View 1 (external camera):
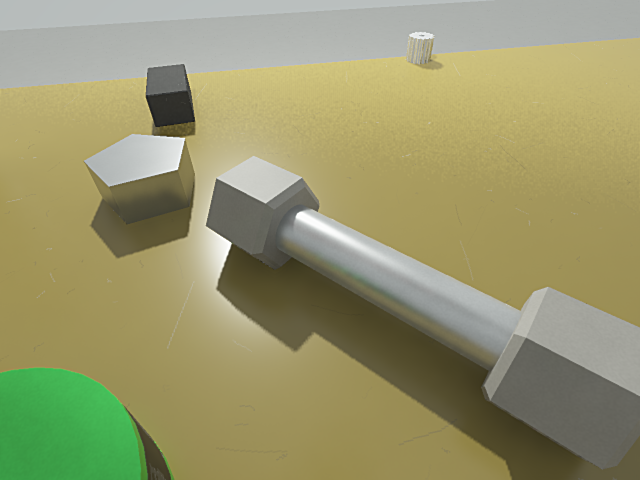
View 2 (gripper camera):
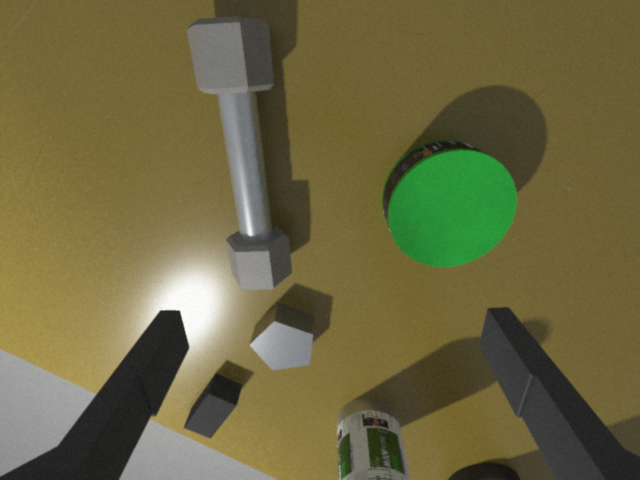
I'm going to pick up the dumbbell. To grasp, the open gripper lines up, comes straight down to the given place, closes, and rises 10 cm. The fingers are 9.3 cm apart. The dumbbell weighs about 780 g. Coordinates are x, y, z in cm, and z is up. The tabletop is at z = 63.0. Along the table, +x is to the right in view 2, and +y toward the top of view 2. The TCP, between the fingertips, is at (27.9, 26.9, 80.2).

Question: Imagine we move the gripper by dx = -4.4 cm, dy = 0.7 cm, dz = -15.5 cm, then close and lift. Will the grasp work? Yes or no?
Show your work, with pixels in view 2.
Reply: Open fingertips: (202, 172) and (334, 169)
Their height above the table: 1.7 cm
Way in: clear.
The fingers overlap it by 1.6 cm from their tips.
Width at the pads: 2.3 cm
Once gripped, the pads press on it head-on.
Weight: about 780 g
Center of mass: (247, 169), 0.2 cm horizontally from the middle of where it's gripped
The pads can hold that.
Answer: Yes

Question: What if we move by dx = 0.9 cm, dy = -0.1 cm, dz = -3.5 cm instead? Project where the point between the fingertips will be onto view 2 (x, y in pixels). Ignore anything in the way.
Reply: (353, 272)

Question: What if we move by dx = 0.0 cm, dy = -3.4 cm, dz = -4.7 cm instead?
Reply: (330, 316)

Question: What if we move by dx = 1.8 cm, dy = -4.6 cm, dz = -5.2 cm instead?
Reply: (365, 330)

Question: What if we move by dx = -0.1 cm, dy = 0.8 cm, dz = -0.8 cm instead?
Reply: (328, 292)
